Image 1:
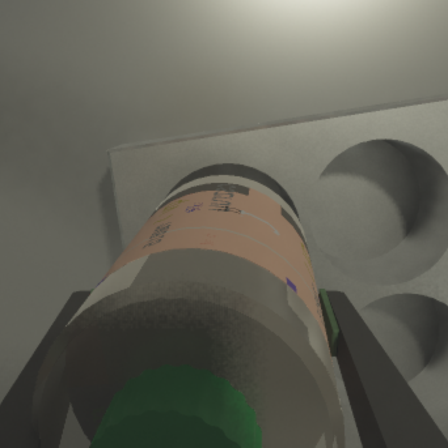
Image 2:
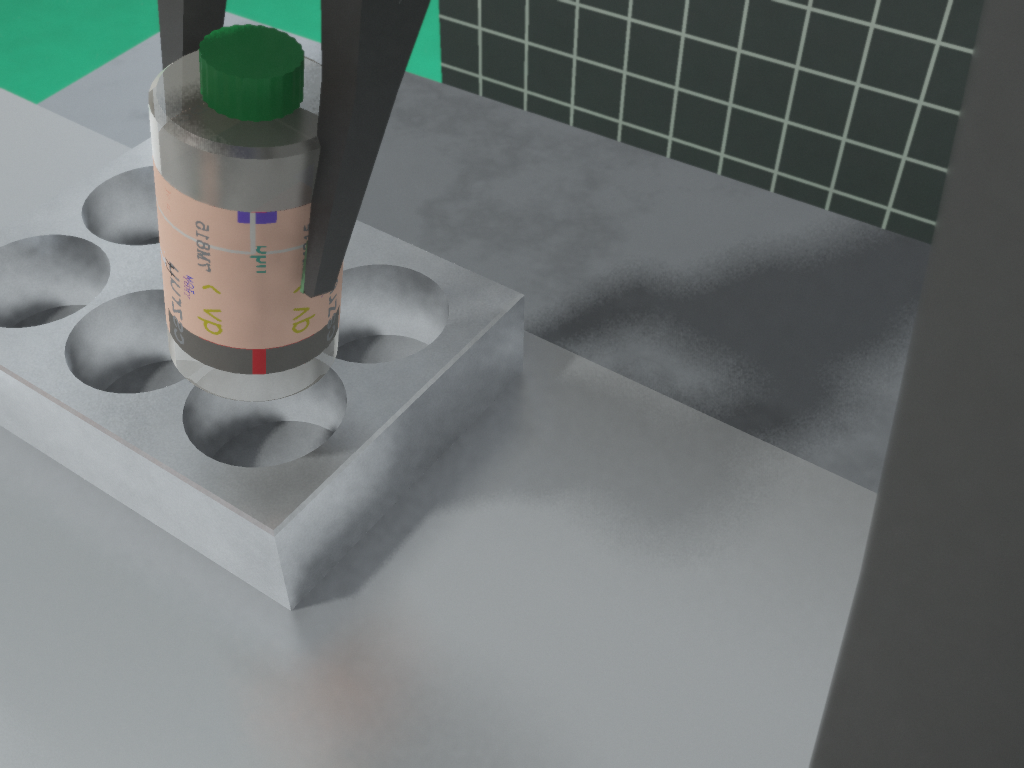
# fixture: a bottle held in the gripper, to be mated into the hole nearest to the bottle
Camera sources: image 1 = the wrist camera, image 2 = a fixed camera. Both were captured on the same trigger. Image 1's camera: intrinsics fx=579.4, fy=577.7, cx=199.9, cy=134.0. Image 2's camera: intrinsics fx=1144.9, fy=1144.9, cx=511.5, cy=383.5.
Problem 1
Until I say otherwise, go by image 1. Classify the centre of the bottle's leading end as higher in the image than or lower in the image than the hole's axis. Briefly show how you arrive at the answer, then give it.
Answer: Leading end at [224, 254], hole at [227, 236]
Gap along the axis ≈ 29.2 mm
Pushed straight in, it lands at [221, 234]
Its miss has a component of 2.0 px toward the top of the picture
Scale that way ≈ 2.74 px/mm
Offset = 2.0 / 2.74 = 0.7 mm
Answer: Higher
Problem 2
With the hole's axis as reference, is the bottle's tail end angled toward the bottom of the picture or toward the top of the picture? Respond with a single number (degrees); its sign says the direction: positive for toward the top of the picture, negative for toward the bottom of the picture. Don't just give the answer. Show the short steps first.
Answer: Leading end at [224, 254]
50 mm back along its center line: [208, 326]
If it were straight, that would be at [234, 307]
The difference has a component of 19.2 px toward the bottom of the picture
At about 4.37 px/mm, that's 19.2 / 4.37 = 4.4 mm
Its tail end leans asin(4.4 / 50) = 5° that way, so its leading end points toward the top of the picture
Answer: -5
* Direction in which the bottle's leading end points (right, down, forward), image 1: [0.12, -0.12, 0.99]
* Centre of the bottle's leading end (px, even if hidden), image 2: [254, 345]
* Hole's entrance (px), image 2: [265, 405]
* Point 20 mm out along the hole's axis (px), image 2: [256, 362]
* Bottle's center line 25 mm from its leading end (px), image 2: [254, 285]
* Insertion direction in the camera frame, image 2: [-0.01, 0.71, 0.71]
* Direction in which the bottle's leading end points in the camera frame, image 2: [-0.15, 0.69, 0.71]
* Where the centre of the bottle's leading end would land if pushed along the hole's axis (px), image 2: [268, 410]
